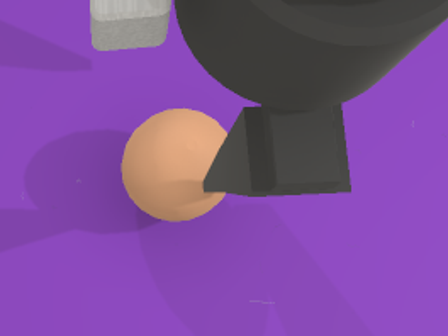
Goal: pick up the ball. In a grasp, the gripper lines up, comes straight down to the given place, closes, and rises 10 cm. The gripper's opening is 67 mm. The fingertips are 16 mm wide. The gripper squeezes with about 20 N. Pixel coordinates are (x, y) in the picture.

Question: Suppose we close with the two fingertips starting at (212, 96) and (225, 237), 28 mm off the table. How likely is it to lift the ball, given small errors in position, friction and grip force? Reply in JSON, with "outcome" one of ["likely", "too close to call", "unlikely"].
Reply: {"outcome": "too close to call"}
